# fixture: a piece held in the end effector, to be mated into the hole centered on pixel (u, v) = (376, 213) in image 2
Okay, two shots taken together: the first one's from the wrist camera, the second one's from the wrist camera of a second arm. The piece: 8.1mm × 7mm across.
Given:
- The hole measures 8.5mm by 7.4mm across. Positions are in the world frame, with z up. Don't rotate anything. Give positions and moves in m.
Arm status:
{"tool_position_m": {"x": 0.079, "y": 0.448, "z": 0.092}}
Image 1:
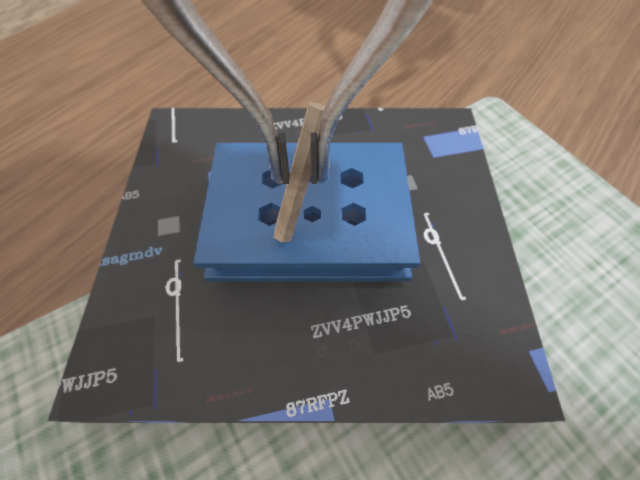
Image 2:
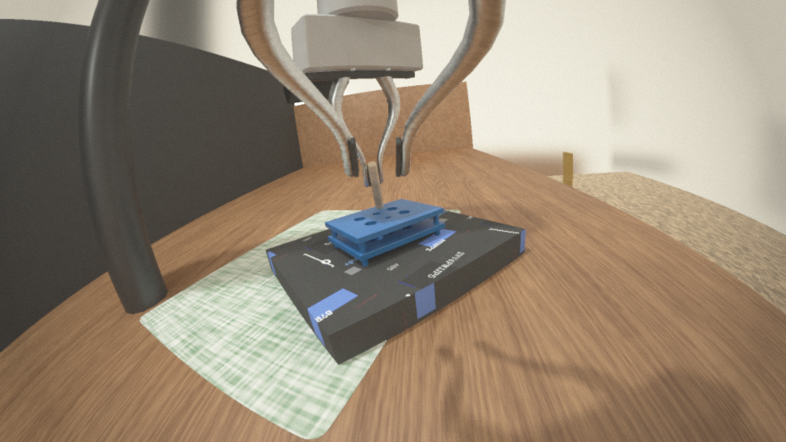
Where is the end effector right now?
{"x": 0.079, "y": 0.448, "z": 0.092}
